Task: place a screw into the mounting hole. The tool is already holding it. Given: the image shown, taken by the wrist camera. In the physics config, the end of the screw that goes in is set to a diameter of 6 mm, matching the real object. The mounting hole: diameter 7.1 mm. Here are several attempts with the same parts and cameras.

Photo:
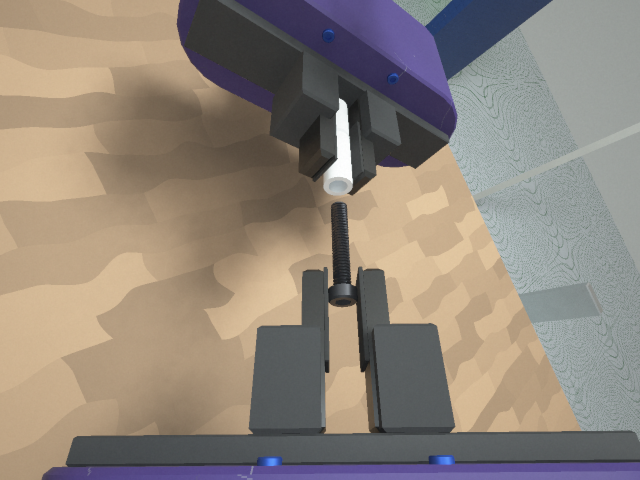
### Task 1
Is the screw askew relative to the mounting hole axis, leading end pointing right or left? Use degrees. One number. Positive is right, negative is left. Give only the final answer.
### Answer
0
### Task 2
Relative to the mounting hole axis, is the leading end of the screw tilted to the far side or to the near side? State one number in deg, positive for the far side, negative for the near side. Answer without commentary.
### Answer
0
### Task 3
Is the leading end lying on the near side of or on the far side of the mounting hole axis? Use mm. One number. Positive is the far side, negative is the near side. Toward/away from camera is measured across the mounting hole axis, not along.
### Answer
0.0
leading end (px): [338, 205]

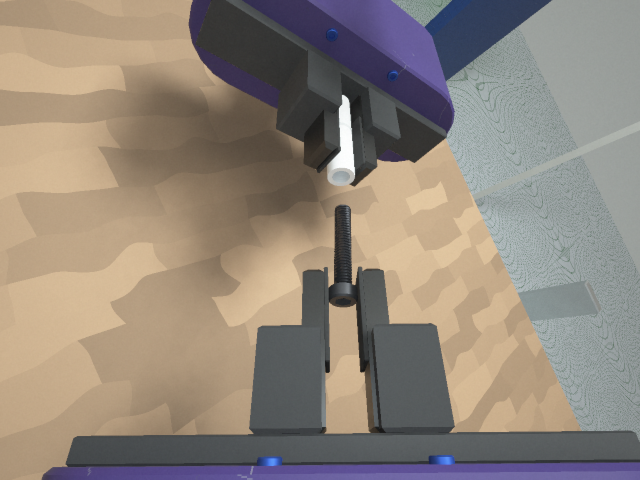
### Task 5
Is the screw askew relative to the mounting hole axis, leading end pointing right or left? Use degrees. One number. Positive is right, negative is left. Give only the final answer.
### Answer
+2
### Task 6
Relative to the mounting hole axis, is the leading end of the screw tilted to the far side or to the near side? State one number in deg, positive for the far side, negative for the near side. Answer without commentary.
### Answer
+4
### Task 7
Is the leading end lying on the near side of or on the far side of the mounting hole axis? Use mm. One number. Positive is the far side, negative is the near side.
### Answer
-2.5
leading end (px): [342, 209]

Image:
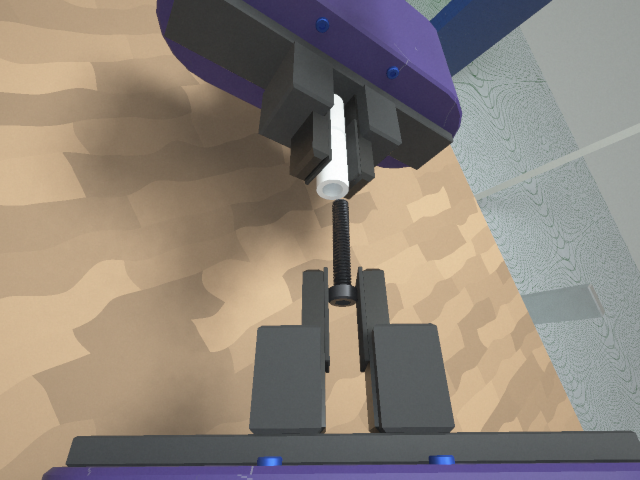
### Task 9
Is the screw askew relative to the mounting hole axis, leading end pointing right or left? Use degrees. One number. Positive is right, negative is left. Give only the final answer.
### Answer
+1
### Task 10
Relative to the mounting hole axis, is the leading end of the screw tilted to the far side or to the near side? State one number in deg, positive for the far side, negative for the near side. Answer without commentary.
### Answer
-3
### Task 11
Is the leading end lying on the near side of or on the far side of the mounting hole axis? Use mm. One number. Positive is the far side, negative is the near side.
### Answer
+7.2
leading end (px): [340, 203]

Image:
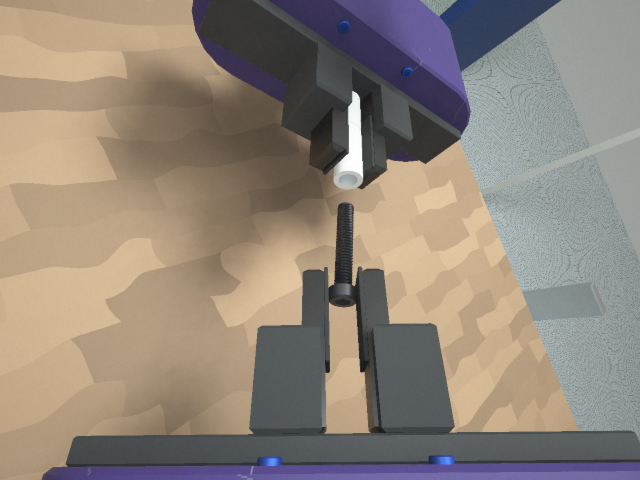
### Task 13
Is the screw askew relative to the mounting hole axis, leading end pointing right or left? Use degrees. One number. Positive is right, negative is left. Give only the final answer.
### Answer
+2
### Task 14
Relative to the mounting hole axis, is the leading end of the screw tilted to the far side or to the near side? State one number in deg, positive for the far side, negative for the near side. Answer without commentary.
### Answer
+3
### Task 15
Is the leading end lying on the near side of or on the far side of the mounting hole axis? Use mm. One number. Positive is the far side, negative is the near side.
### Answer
+1.1
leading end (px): [345, 206]

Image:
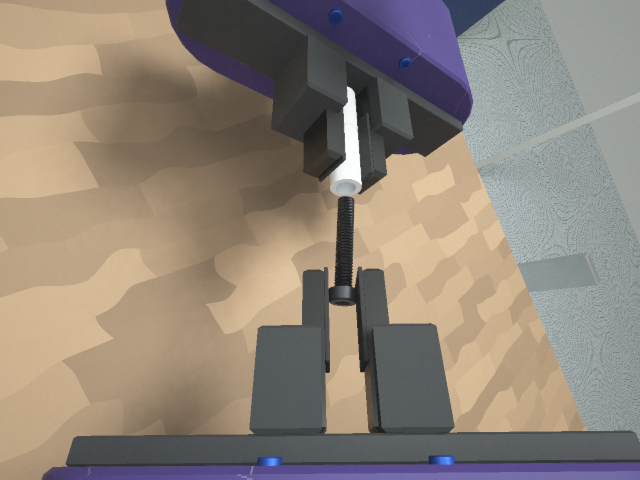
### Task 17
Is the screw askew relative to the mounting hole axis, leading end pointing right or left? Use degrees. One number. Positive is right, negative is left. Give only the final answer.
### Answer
+4
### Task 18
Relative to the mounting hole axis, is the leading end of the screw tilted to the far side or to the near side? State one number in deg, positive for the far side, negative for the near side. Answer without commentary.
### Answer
-2
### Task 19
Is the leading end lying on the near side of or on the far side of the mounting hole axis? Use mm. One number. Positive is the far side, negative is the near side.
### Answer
+2.5
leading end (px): [346, 199]

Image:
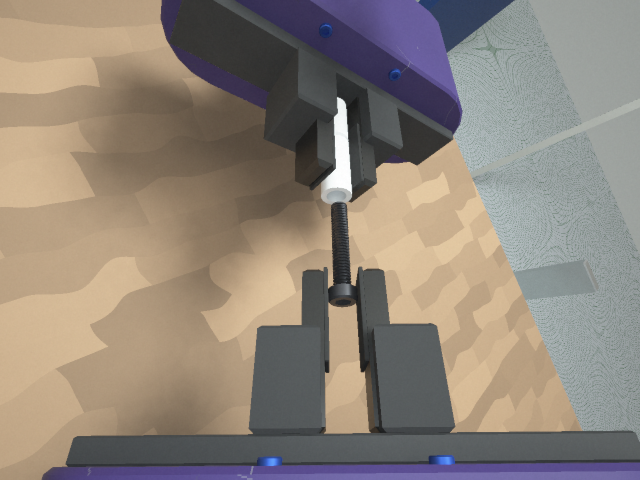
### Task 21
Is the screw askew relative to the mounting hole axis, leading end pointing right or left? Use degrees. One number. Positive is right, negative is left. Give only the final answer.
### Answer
0
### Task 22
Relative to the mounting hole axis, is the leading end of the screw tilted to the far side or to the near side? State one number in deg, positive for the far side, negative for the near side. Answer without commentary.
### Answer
+4
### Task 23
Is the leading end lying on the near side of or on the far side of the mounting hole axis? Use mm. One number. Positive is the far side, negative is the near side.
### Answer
+3.2
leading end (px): [338, 205]
